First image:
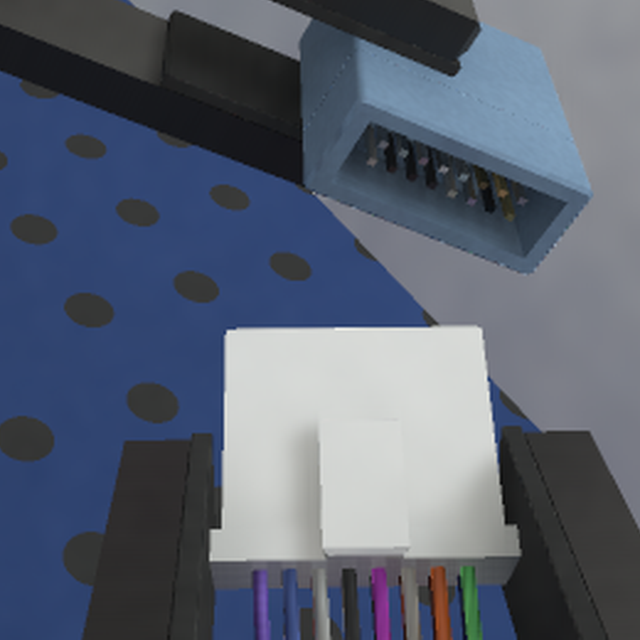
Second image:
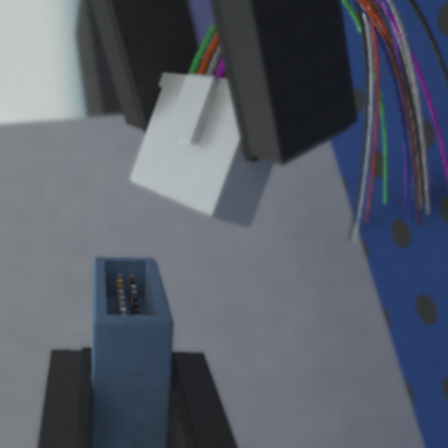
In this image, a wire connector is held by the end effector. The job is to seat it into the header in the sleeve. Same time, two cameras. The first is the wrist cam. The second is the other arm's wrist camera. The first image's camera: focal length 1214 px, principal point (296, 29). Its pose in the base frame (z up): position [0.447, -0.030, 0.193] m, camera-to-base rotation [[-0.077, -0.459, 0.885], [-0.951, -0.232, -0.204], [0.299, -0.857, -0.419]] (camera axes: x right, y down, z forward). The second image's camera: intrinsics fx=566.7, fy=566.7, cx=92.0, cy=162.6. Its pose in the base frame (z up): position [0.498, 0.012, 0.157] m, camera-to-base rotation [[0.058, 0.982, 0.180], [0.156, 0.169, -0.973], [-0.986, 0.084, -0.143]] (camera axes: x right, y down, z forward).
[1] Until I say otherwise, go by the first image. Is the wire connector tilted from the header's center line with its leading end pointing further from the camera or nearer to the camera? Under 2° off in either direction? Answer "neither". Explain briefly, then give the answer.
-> If it were straight, the wire connector would be seen about 45° from end-on
It's seen about 66° from end-on
Its rear end leans 66 - 45 = 21° further from the camera, so its leading end points nearer to the camera
Answer: nearer
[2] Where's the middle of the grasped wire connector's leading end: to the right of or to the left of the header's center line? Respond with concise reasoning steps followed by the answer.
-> Leading end at (351, 344), header at (450, 192)
Gap along the axis ≈ 15.1 mm
Pushed straight in, it lands at (342, 217)
Its miss has a component of 110.2 px to the left
Scale that way ≈ 11.56 px/mm
Offset = 110.2 / 11.56 = 9.5 mm
Answer: left
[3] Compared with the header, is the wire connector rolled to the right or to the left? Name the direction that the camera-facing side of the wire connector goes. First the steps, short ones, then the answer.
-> Across its leading end, its midline runs from (227, 346) to (475, 342)
Matched to the header, that would run from (239, 321) to (456, 365)
So it's rolled about 27° to the left
Answer: left
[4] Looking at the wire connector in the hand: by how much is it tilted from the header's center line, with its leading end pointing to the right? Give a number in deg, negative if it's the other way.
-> 3
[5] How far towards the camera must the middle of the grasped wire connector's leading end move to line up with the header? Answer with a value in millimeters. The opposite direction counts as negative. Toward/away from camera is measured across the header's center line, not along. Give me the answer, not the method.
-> 1.2
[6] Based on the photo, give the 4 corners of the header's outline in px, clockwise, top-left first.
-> (370, 121), (567, 202), (524, 258), (330, 182)
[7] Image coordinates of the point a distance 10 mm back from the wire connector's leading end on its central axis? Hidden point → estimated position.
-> (358, 476)
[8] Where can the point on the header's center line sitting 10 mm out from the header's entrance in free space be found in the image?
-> (466, 271)
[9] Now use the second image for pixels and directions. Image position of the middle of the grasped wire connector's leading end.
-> (184, 202)
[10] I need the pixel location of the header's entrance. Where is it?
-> (128, 284)
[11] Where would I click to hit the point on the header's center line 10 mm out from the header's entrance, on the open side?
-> (130, 221)
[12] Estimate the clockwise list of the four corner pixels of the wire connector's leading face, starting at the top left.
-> (128, 180), (163, 192), (249, 229), (211, 217)
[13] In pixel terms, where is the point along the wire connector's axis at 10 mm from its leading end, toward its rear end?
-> (209, 132)
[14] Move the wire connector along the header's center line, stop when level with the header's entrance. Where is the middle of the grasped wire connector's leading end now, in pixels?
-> (178, 307)
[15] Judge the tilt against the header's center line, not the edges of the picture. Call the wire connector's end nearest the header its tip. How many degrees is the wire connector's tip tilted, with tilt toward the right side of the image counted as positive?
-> -17°
